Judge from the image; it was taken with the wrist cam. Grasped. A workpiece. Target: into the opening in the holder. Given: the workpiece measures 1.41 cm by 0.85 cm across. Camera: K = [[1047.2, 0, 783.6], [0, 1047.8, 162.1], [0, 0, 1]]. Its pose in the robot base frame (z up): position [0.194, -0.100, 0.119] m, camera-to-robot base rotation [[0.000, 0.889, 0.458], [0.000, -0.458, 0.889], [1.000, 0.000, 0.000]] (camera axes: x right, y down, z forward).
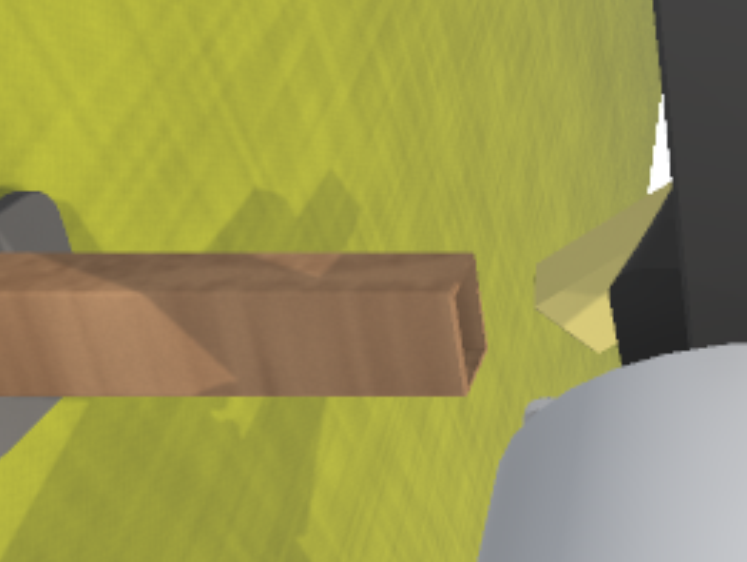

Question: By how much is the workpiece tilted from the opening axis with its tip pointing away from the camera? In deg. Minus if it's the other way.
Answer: 22
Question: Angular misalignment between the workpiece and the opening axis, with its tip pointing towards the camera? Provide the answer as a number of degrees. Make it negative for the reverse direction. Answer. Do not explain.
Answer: -22
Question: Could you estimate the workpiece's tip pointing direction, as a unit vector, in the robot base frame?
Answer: [0.56, 0.01, -0.83]
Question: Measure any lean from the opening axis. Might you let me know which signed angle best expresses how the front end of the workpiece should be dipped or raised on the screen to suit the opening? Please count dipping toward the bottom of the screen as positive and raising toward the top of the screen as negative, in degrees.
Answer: -27°
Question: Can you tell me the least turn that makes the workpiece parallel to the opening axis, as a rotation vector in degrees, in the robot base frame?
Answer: [0, 34, 0]
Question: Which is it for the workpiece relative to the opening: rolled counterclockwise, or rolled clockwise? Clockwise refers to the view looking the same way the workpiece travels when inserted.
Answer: Counterclockwise
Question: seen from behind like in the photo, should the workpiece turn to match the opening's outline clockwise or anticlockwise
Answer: clockwise
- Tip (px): (562, 312)
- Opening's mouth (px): (471, 323)
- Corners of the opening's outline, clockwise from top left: (473, 260), (485, 347), (468, 386), (454, 295)
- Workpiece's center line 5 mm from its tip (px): (588, 296)
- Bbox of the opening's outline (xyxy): [454, 260, 485, 386]
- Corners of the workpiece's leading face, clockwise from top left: (535, 275), (589, 315), (589, 348), (534, 308)
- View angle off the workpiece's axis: 61 degrees
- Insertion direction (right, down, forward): [-1.00, 0.00, 0.00]
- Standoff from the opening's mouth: 12.8 mm
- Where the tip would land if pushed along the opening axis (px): (476, 312)
